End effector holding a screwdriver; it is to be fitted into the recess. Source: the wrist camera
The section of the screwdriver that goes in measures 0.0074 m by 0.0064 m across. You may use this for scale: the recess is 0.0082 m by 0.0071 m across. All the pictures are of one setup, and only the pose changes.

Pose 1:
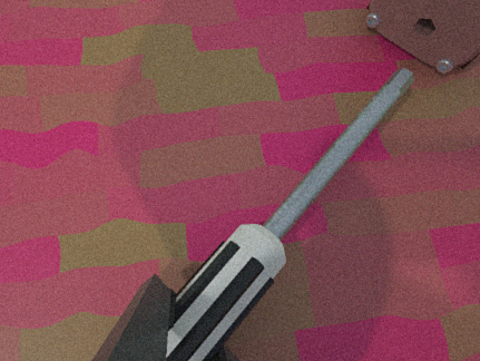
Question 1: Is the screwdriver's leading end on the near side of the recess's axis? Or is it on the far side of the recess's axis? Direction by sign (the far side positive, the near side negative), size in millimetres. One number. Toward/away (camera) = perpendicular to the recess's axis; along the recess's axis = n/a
0.3

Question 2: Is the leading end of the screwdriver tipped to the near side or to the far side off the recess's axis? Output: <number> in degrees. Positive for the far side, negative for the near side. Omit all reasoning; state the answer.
0

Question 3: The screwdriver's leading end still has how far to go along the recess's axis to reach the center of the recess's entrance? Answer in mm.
22.9 mm

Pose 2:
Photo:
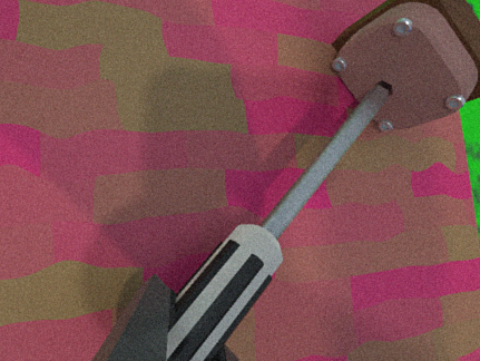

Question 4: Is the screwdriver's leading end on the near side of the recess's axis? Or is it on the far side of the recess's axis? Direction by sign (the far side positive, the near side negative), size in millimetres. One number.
0.0

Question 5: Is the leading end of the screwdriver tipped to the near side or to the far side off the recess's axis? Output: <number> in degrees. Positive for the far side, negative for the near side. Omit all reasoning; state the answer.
0

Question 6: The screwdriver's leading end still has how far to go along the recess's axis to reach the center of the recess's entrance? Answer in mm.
2.4 mm

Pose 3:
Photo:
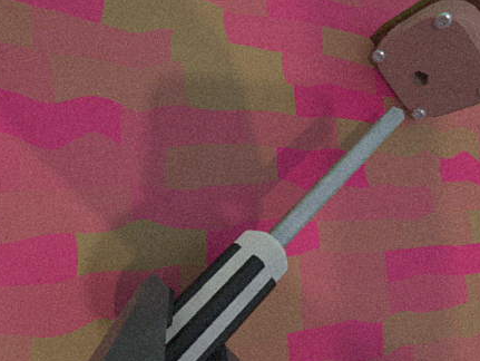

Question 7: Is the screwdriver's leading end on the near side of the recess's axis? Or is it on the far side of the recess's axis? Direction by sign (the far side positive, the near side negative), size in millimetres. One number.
-3.1

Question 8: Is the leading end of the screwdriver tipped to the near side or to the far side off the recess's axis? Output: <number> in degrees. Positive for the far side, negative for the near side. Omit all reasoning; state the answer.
2

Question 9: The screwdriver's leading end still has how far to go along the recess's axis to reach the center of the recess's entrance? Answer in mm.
27.8 mm

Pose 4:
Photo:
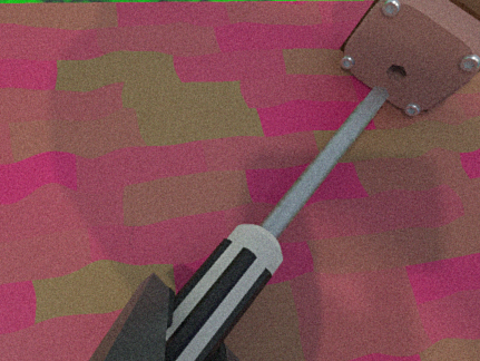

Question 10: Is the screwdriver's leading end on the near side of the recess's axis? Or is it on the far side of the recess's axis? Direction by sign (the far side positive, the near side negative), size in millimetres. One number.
2.1

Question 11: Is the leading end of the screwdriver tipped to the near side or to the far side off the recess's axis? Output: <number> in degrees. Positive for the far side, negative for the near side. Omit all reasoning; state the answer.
0

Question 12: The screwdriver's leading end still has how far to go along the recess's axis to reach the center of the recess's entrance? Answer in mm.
11.0 mm

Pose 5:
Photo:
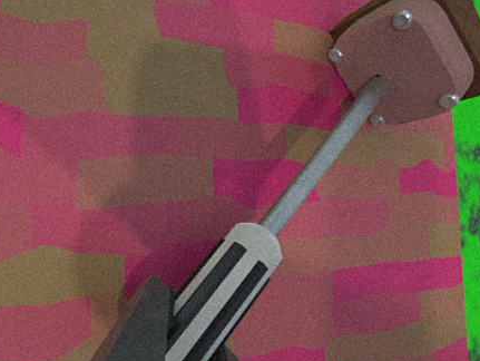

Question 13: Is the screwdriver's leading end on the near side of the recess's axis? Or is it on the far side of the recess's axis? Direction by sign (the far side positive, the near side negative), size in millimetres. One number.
-1.3

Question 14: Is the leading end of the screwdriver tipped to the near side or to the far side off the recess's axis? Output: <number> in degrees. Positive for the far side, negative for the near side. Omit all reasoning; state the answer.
-1

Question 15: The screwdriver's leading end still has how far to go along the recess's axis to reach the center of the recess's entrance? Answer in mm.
0.5 mm
